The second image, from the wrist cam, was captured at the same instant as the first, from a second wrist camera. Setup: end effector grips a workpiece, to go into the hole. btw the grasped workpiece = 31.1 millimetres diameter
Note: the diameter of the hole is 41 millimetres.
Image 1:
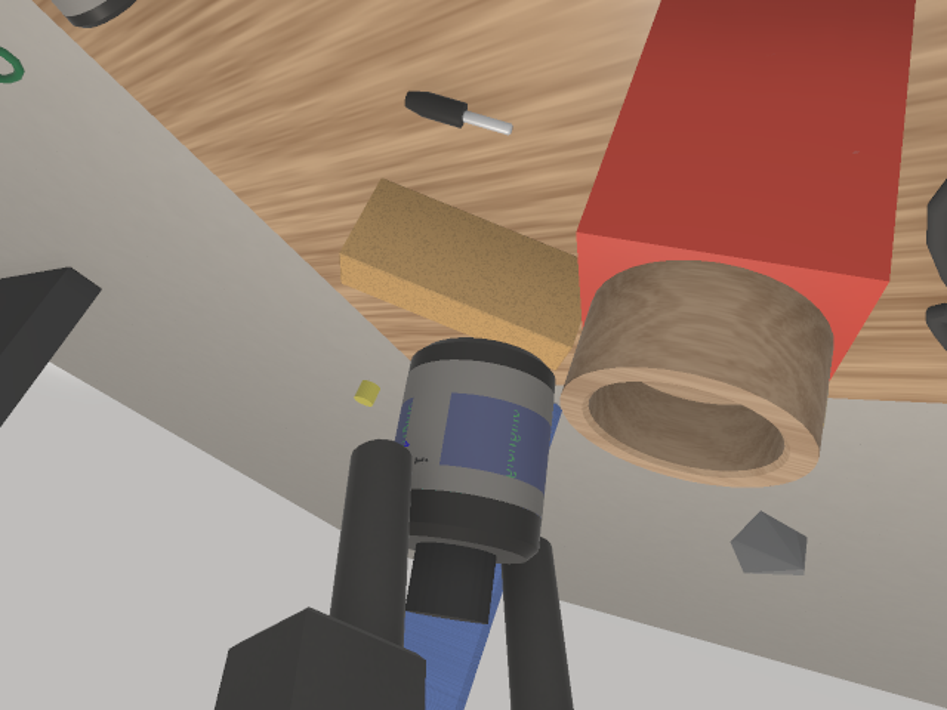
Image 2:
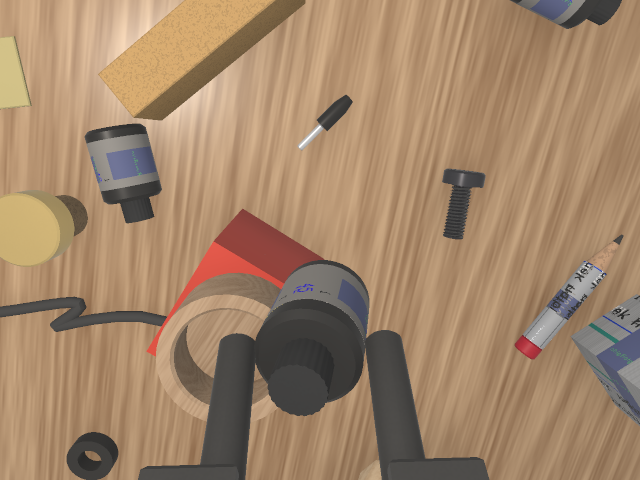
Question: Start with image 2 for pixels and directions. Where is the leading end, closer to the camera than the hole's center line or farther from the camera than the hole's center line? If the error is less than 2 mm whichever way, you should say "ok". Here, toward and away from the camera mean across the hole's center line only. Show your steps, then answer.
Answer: Image 2: leading end at (325, 298), hole at (228, 362)
Image 1: leading end at (483, 365), hole at (679, 433)
Let g be the gap along the axis, d the offset away from image 2's camera, and s the offset to the right in image 2
s ≈ 31.5 mm
In image 2 it looks -30.6 mm out along the axis: 0.5 g + 0.85 d - 0.16 s = -30.6
In image 1 it looks -3.9 mm out along the axis: 0.91 g - 0.16 d - 0.38 s = -3.9
Solving: g = 3.2 mm, d = -32.0 mm
Answer: Closer

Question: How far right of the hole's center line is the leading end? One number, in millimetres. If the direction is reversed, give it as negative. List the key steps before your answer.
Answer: Leading end at (325, 298), hole at (228, 362)
Gap along the axis ≈ 3.0 mm
Pushed straight in, it lands at (325, 295)
Its miss has a component of 85.7 px right
Scale that way ≈ 2.72 px/mm
Offset = 85.7 / 2.72 = 31.5 mm
Answer: 31.5

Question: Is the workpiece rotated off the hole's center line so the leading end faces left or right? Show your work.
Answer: Leading end at (325, 298)
50 mm back along its center line: (298, 389)
If it were straight, that would be at (334, 370)
The difference has a component of 31.8 px left
At about 4.01 px/mm, that's 31.8 / 4.01 = 7.9 mm
Its back end leans asin(7.9 / 50) = 9° that way, so its leading end points right
Answer: Right

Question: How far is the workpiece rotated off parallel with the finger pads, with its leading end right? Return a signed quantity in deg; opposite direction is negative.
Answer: 10

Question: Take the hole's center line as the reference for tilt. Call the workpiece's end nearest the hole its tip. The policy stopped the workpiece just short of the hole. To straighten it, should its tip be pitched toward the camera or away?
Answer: Its tip should be pitched away from the camera.

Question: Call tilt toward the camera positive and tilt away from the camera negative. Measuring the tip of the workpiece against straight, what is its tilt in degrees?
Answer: +8°
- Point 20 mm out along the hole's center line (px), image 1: (659, 520)
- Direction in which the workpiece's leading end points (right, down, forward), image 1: [0.15, -0.90, 0.40]
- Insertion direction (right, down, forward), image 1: [0.35, -0.84, 0.43]
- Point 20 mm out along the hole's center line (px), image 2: (217, 392)
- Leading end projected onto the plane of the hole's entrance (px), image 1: (488, 354)

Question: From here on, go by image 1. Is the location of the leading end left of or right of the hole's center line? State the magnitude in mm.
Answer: 43.9 mm left
